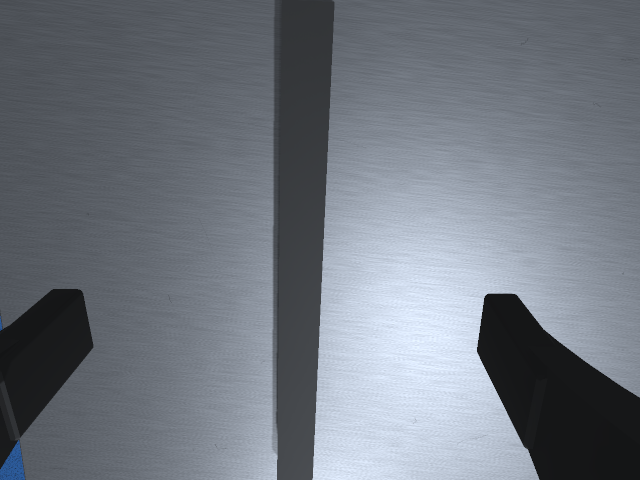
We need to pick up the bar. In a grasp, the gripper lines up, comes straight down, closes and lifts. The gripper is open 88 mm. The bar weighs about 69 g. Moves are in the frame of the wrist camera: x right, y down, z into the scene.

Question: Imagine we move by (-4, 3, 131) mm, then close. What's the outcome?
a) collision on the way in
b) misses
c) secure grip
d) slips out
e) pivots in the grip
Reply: c
